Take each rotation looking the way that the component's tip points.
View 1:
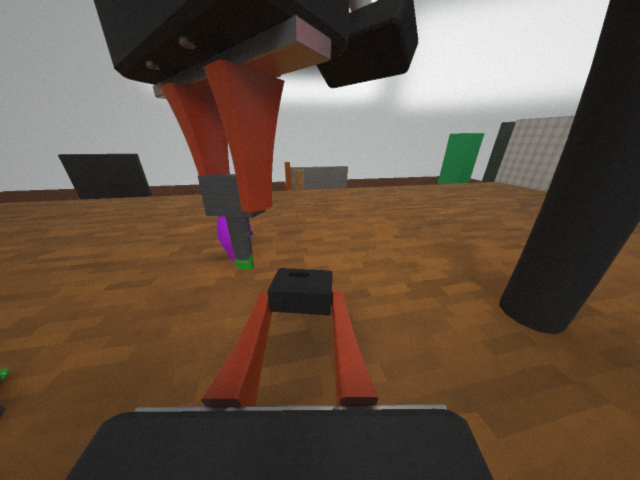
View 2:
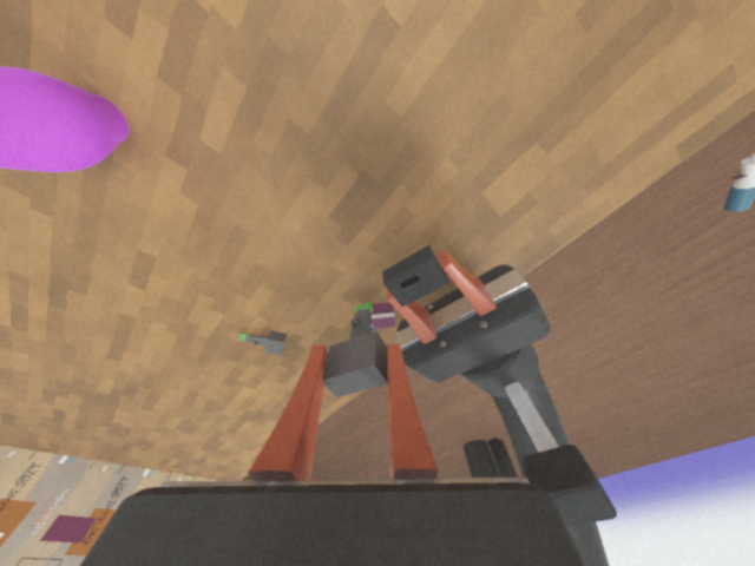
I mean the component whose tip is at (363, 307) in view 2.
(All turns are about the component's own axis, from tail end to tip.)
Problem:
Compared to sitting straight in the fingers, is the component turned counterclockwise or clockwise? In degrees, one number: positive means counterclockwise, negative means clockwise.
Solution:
25
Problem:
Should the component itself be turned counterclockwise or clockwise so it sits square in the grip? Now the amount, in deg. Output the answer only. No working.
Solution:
25 degrees clockwise
